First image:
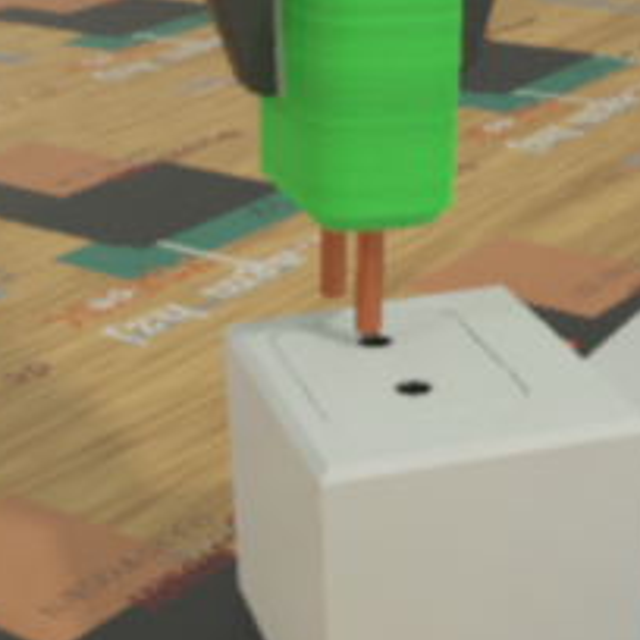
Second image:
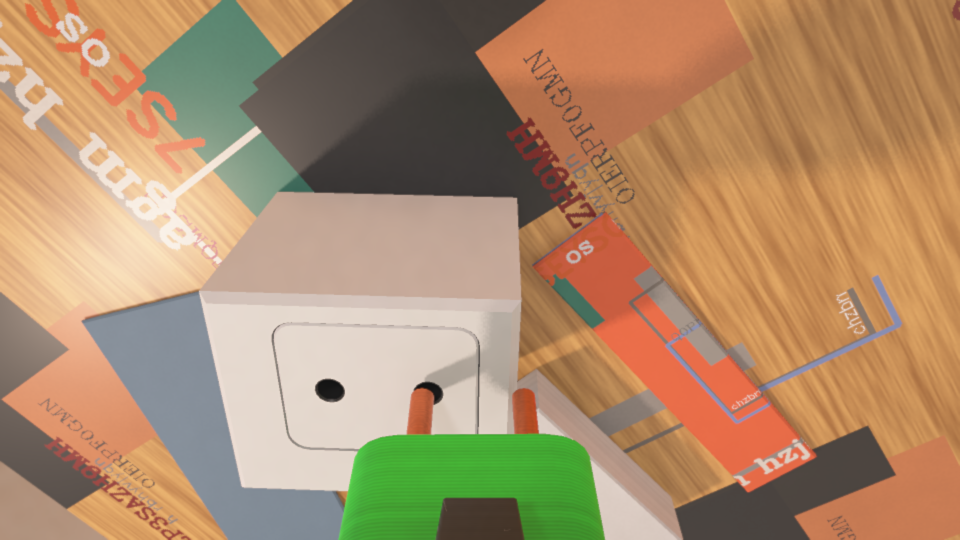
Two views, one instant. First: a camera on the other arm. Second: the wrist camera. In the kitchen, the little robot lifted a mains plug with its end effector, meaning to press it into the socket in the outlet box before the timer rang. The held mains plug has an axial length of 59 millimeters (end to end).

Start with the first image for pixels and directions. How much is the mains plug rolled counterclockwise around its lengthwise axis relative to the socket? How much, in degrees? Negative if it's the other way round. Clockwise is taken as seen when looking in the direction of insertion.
+1
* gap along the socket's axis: 1.8 mm
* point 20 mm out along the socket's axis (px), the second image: (359, 469)
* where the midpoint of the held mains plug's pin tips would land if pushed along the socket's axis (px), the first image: (350, 323)
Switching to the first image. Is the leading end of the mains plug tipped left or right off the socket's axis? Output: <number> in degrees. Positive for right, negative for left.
-3
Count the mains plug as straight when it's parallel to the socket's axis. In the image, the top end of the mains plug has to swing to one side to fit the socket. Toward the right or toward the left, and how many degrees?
Toward the left, 3°
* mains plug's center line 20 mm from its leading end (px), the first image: (352, 191)
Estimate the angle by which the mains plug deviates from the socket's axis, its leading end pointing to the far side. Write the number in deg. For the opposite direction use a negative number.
-3
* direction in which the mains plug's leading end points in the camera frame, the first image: [-0.01, 0.94, 0.33]
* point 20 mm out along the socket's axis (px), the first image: (390, 240)
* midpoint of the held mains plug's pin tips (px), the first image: (349, 313)
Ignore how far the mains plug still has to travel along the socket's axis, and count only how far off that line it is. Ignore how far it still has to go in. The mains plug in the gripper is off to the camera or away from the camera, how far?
Away from the camera, 17.0 mm.
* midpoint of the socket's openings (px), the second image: (379, 392)
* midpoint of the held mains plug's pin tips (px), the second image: (472, 395)
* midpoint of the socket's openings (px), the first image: (393, 364)
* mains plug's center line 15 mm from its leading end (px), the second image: (472, 456)
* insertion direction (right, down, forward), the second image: [0.03, -0.48, 0.88]
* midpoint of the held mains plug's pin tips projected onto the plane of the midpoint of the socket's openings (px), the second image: (473, 388)
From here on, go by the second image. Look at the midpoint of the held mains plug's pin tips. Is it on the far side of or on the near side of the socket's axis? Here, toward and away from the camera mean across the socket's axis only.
near side
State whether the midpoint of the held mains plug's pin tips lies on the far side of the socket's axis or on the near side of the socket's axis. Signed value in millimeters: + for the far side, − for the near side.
-4.2
